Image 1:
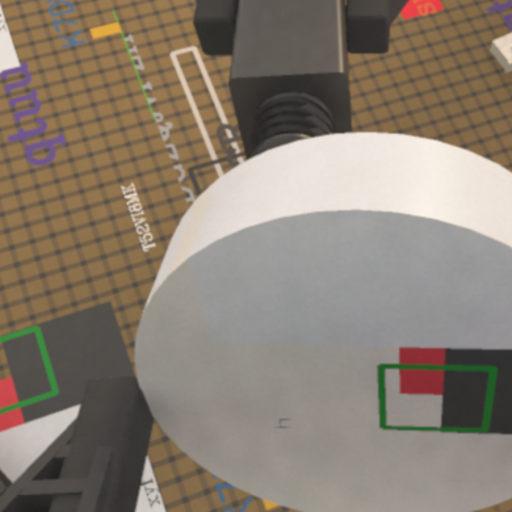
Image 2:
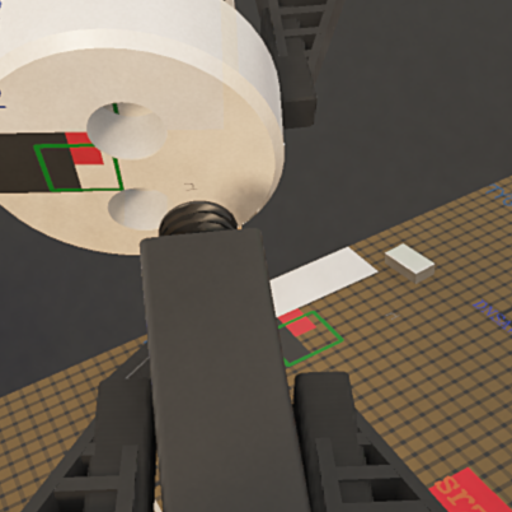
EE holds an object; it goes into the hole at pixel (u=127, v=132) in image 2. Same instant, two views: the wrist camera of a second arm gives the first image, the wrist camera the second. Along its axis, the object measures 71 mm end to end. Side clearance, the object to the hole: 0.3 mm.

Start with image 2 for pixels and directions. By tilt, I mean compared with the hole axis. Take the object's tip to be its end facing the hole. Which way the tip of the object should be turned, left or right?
It should be turned to the right.

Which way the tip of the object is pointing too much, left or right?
It points too much to the left.

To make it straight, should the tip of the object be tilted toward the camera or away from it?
The tip should be tilted 12.0° toward the camera.

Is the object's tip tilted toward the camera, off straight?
No.

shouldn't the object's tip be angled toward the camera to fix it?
yes

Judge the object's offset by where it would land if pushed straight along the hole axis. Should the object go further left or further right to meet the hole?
left
